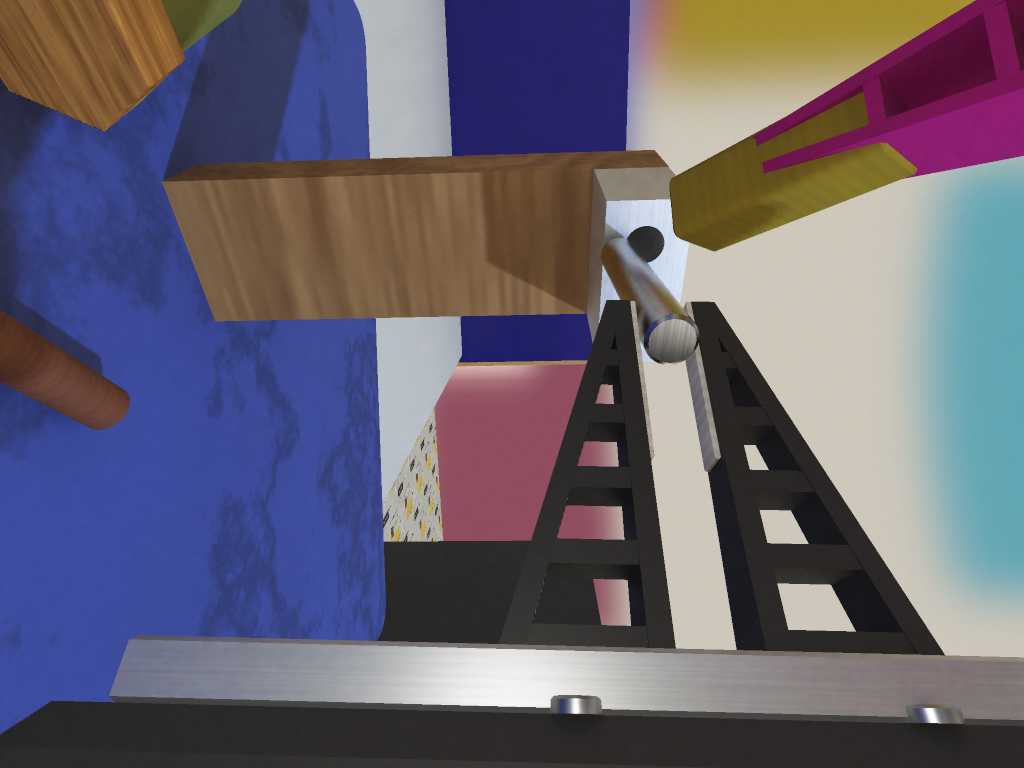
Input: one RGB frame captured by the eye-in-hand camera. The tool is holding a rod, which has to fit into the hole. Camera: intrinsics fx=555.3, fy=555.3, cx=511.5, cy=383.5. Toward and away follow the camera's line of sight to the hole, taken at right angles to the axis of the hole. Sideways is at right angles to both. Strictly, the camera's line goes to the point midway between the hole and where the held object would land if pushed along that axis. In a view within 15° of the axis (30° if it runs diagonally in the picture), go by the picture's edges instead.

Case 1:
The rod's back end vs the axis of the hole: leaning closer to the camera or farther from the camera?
Closer
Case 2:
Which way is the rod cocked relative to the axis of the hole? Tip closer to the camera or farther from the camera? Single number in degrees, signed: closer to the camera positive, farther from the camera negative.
-7
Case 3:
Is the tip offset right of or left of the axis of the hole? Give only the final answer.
Left
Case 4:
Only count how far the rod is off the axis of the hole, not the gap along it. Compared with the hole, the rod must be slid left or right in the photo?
Right
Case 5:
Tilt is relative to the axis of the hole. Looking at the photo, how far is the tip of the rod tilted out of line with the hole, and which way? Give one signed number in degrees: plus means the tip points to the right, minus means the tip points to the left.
-4°
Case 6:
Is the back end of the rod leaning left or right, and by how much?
Right, 4°
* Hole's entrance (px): (644, 245)
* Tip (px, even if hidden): (617, 254)
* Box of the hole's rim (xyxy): [624, 226, 664, 263]
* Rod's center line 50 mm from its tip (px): (664, 329)
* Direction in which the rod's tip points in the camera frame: [0.02, -0.44, 0.90]
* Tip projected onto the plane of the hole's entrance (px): (616, 252)
